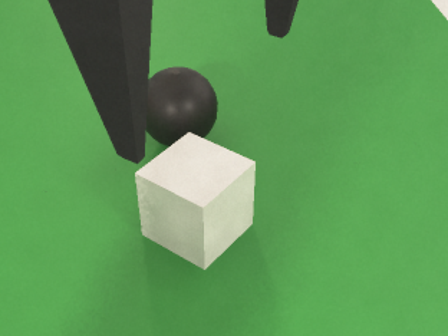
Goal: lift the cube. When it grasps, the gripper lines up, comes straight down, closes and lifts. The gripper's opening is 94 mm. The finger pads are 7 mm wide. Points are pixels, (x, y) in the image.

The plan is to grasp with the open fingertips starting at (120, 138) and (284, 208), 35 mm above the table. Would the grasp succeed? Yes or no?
Yes
